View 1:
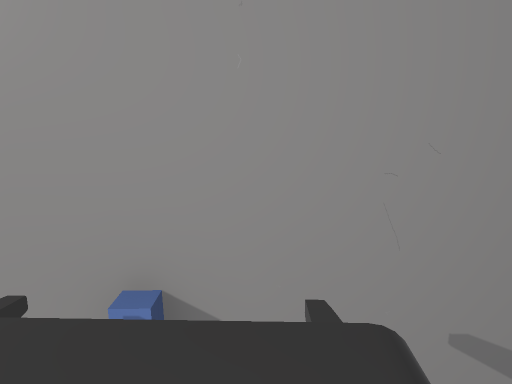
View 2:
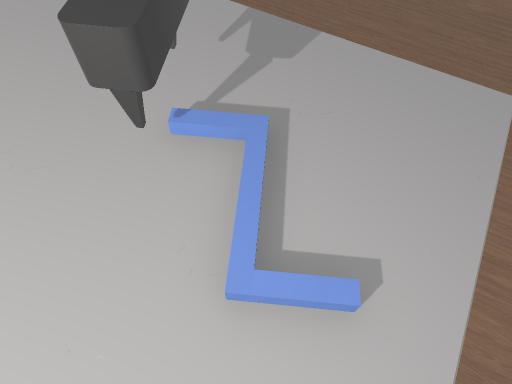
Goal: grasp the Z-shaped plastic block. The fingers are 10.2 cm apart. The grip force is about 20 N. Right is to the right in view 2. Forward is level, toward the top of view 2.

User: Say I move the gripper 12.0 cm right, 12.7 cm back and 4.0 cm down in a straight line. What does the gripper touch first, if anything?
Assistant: The Z-shaped plastic block
